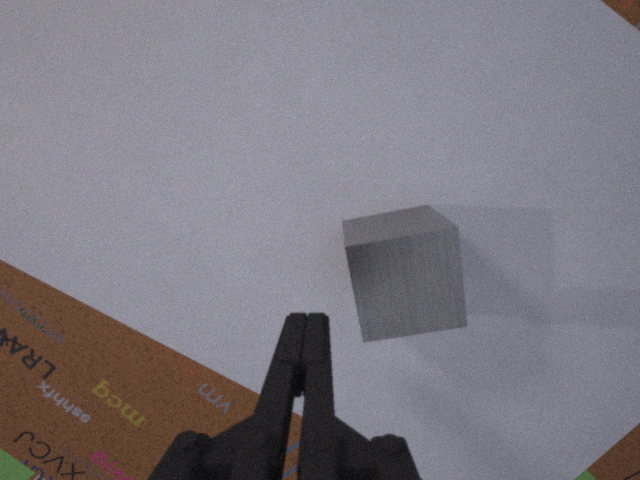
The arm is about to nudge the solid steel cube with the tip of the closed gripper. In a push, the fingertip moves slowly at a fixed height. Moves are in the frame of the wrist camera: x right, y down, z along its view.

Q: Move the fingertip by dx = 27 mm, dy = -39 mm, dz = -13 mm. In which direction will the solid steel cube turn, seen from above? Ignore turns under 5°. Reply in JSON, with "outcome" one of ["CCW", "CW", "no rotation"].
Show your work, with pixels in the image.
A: The push goes from [307, 328] to [382, 226].
In the image, it goes mostly up.
The center of mass is at [397, 268]. Projected to the push's height, it's at [405, 283].
The push's line passes left of the center of mass.
Pushing up, left of the center of mass, turns it clockwise.
Answer: {"outcome": "CW"}
